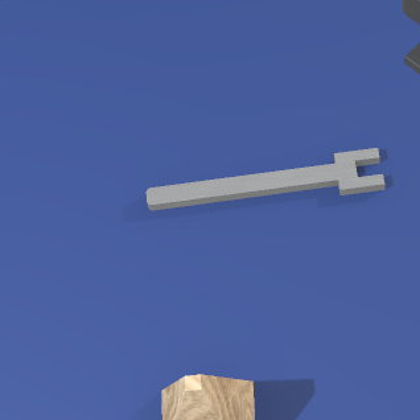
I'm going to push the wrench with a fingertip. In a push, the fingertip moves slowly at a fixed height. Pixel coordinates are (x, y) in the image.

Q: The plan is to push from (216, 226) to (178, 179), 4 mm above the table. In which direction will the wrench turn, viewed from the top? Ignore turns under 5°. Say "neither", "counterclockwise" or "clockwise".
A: clockwise
